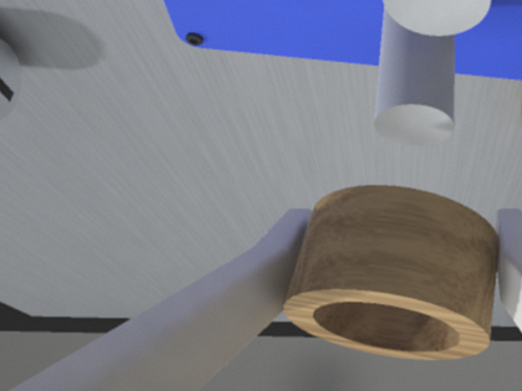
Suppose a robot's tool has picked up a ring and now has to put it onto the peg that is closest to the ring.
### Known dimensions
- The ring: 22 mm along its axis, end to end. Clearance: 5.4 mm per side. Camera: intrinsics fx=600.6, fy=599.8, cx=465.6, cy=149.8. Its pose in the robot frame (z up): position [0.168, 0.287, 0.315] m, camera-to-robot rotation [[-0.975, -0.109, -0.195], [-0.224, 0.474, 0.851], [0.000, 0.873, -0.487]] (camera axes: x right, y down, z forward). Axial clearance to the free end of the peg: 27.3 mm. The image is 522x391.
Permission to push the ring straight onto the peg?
Not yet. Tilt the ring's rear end 8 deg right and 4 deg farther from the camera, pivoting on its leading end. Then push it straight on.
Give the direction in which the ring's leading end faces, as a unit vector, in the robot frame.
[-0.14, 0.05, -0.99]
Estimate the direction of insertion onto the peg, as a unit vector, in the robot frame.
[0.00, 0.00, -1.00]
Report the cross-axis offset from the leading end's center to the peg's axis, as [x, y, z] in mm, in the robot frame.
[-0.5, -1.2, 0.0]
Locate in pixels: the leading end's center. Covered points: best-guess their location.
x=406, y=233
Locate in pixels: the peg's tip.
x=414, y=126
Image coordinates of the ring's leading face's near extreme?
x=409, y=186
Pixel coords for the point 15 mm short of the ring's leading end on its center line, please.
x=393, y=297
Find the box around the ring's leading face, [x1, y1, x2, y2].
[313, 184, 499, 271]
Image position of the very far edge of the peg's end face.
x=413, y=145
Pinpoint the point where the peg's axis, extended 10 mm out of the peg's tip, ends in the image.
x=412, y=162
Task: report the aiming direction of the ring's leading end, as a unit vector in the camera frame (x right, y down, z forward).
[0.13, -0.82, 0.55]
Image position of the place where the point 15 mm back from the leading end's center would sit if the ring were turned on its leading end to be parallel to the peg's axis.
x=402, y=299
